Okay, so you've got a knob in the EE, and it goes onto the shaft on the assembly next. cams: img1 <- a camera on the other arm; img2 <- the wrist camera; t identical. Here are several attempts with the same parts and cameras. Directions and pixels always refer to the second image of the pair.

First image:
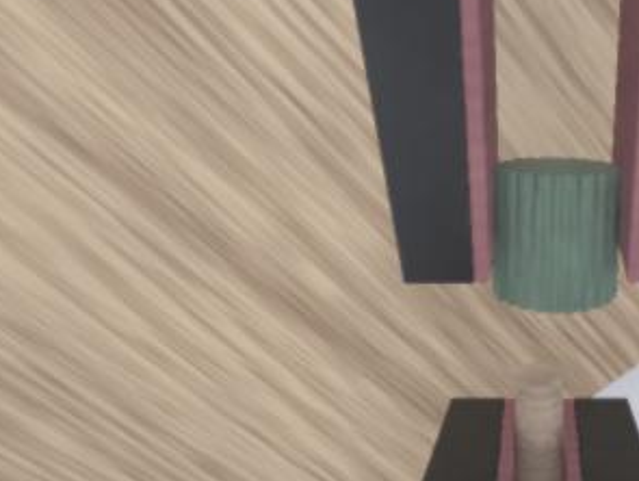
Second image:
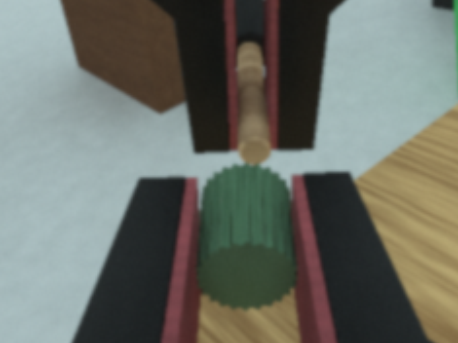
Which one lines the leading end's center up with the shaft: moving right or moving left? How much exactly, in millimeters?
2 mm right
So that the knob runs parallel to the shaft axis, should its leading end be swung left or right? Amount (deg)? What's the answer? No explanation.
1° left
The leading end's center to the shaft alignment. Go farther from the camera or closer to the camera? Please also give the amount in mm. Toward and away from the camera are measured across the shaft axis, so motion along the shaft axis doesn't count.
0 mm
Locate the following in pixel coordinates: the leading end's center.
[246, 196]
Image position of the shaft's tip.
[254, 152]
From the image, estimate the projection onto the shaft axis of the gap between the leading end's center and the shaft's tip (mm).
12

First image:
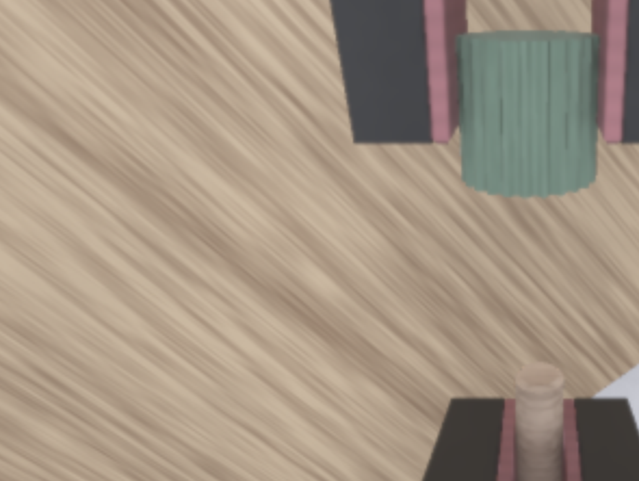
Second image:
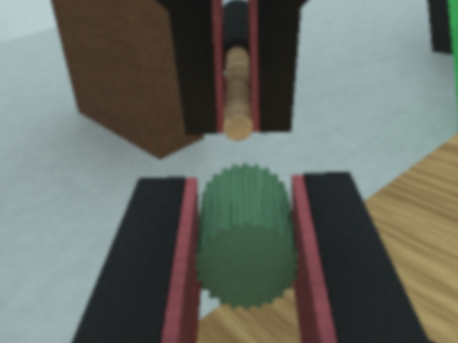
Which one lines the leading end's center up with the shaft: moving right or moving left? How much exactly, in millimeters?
1 mm left
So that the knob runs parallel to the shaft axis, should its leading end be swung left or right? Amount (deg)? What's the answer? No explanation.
0°
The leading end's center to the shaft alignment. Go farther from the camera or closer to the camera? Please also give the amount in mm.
0 mm
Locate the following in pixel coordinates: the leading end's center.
[245, 202]
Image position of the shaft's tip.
[237, 129]
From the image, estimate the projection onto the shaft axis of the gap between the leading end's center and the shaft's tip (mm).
28

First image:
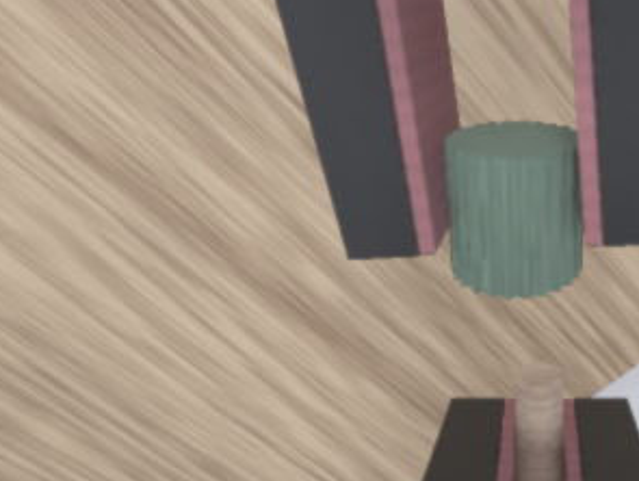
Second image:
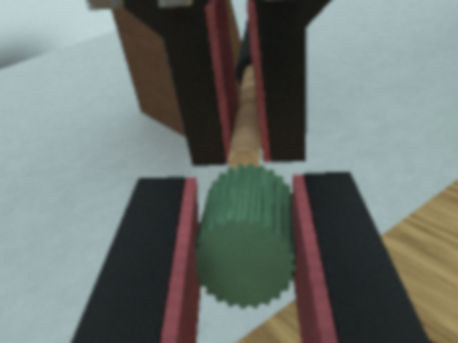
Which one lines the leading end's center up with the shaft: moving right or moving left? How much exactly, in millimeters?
2 mm left
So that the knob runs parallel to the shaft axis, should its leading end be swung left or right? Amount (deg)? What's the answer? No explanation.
0°
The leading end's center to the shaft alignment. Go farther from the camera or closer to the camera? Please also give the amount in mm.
2 mm farther
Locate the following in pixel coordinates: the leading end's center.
[250, 203]
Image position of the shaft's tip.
[243, 162]
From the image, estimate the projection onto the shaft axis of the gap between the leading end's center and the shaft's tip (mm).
17

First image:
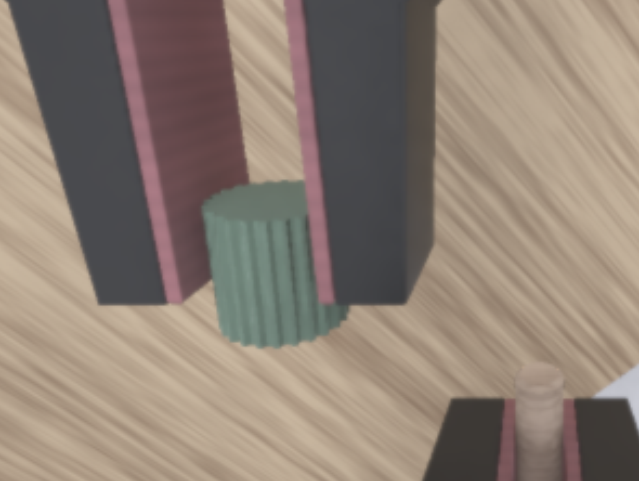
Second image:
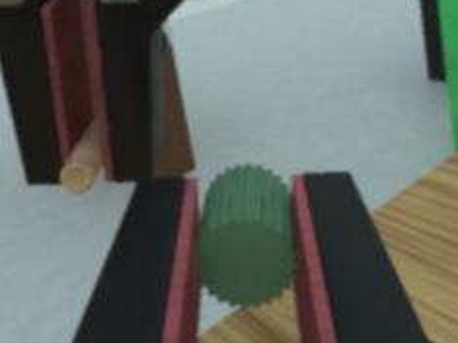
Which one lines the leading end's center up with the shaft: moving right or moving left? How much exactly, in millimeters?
32 mm left
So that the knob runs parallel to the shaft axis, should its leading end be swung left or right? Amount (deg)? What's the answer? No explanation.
3° left
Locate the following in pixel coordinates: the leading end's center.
[248, 203]
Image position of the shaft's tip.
[76, 180]
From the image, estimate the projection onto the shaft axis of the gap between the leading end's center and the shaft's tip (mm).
8

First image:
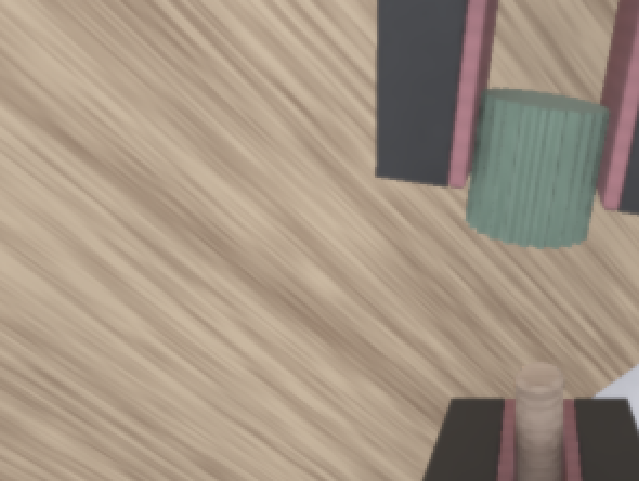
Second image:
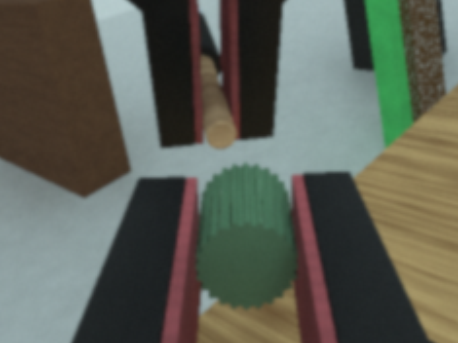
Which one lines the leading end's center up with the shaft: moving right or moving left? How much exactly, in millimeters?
1 mm left
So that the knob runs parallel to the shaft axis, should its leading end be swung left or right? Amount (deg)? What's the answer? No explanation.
9° left
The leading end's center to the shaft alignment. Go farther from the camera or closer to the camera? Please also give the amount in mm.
4 mm closer
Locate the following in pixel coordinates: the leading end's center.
[245, 202]
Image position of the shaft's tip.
[221, 136]
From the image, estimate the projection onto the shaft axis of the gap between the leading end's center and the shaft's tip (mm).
20

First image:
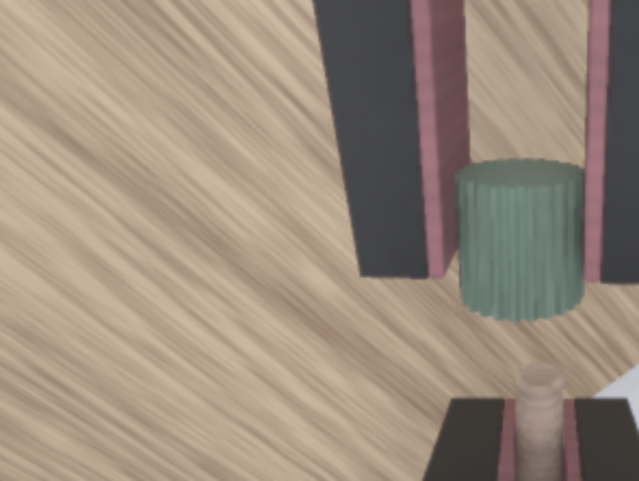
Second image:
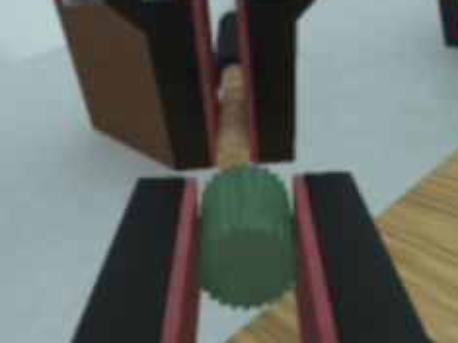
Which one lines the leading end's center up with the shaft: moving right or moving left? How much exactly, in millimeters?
2 mm left
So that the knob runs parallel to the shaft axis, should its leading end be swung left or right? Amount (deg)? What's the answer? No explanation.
0°
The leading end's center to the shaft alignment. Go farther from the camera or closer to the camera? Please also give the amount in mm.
0 mm
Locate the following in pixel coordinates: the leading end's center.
[244, 200]
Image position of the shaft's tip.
[232, 164]
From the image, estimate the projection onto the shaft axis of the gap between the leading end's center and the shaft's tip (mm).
12
